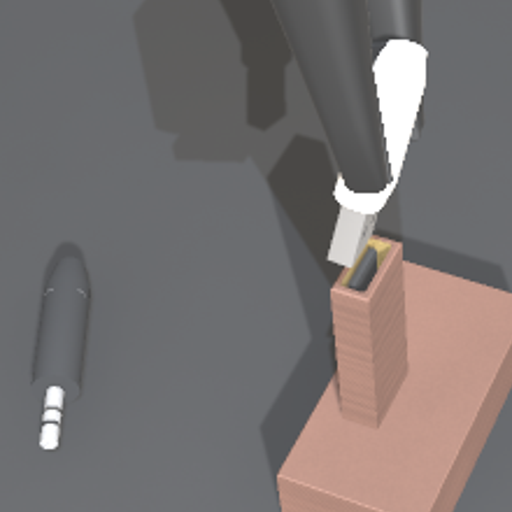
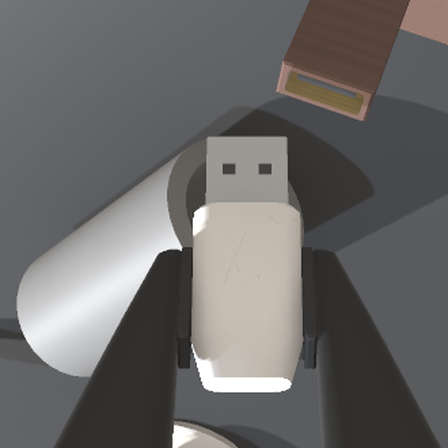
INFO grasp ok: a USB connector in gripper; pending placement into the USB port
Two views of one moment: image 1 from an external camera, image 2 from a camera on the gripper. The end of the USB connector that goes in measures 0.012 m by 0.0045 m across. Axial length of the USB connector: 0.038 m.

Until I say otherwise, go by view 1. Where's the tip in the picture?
[349, 247]

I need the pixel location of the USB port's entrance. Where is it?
[366, 264]

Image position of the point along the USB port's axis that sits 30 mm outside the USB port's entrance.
[358, 147]

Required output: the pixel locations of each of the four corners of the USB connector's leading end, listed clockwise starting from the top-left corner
[347, 227], [371, 235], [351, 269], [326, 260]

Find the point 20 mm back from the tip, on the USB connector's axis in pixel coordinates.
[376, 149]

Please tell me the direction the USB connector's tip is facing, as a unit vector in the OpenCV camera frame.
[-0.25, 0.84, 0.49]

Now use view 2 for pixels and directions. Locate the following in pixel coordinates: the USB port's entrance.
[324, 93]

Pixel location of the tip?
[247, 143]

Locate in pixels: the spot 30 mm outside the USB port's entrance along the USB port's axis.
[264, 240]

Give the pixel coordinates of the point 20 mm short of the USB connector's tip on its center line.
[247, 264]

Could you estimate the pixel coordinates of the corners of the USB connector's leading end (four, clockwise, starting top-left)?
[206, 135], [287, 135], [286, 150], [207, 150]

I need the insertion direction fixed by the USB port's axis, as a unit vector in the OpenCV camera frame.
[0.32, -0.74, 0.59]

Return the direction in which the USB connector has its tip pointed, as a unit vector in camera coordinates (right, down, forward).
[0.00, -0.89, 0.46]

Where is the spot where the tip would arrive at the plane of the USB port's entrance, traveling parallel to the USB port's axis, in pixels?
[274, 81]

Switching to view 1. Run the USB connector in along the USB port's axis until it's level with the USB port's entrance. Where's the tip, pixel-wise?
[353, 298]

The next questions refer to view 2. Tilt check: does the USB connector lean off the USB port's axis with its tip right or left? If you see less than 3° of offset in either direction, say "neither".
left

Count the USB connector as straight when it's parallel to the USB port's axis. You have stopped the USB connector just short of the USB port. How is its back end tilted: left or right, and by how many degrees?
Right, 21°

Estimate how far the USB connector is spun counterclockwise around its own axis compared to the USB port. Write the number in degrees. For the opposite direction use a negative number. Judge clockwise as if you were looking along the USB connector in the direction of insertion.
6

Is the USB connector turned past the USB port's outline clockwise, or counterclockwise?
counterclockwise

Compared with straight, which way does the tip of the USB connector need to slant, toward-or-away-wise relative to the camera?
Away from the camera

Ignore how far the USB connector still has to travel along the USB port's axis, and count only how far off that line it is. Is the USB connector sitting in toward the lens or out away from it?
out

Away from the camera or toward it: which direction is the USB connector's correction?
Toward the camera.

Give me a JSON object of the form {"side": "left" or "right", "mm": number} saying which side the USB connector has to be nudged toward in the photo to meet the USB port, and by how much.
{"side": "right", "mm": 8}
